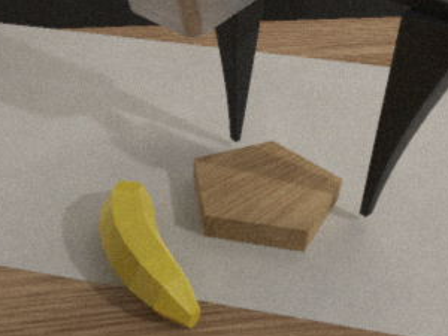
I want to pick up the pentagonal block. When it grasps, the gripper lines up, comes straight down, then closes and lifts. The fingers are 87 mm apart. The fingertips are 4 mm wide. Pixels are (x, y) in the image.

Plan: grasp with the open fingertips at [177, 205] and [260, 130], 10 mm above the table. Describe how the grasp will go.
It slips out as the fingers close.
